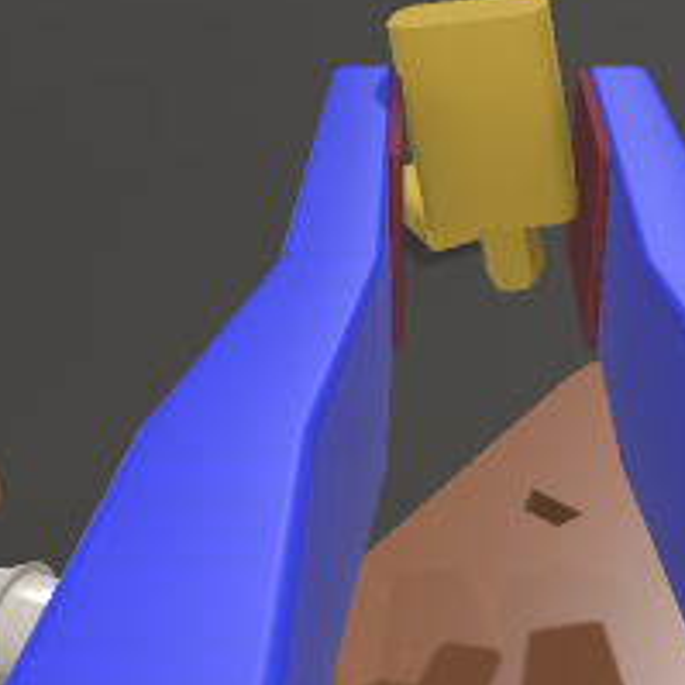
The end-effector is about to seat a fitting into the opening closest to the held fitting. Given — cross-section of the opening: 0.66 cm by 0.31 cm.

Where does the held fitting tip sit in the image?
(515, 284)
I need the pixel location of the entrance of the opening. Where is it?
(548, 509)
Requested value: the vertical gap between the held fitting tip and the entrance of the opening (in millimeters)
25.1
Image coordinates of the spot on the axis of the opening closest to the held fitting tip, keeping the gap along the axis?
(535, 298)
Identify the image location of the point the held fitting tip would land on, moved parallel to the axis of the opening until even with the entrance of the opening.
(529, 491)
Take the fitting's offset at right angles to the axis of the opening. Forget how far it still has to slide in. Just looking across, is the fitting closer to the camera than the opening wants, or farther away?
farther away
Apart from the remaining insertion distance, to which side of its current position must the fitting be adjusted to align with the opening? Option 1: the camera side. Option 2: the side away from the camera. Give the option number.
1
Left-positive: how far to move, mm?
-1.9 mm
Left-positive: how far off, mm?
1.9 mm
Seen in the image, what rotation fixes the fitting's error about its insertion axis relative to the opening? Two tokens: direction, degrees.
clockwise 30.5
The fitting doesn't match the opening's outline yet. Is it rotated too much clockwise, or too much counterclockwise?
It's rotated too much counterclockwise.
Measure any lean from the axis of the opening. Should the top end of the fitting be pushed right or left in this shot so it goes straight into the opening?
Right.
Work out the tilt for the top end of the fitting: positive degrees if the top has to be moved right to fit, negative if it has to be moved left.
+5.4°
